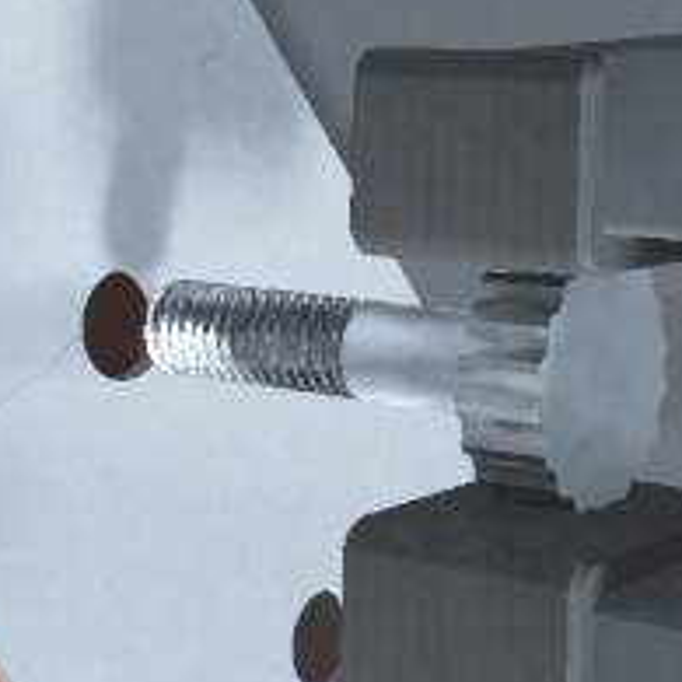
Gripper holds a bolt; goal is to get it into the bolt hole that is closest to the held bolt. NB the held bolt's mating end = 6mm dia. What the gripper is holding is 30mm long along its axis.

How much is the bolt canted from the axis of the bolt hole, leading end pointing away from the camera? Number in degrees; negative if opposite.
-8
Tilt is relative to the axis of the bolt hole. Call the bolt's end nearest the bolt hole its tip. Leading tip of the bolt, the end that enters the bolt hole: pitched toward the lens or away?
Toward the lens
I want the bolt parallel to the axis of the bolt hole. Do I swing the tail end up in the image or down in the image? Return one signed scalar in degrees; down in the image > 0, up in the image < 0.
-4
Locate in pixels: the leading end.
(174, 325)
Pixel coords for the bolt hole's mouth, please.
(124, 324)
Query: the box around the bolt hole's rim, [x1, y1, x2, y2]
[81, 268, 166, 381]
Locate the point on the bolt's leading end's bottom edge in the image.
(169, 372)
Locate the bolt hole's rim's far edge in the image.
(166, 326)
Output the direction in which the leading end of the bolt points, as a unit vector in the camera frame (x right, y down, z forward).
[-0.83, -0.03, 0.56]
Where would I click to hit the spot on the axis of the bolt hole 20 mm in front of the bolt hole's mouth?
(355, 334)
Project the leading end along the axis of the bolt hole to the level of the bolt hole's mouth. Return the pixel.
(123, 323)
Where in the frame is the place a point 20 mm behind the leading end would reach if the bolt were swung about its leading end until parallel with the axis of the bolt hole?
(416, 335)
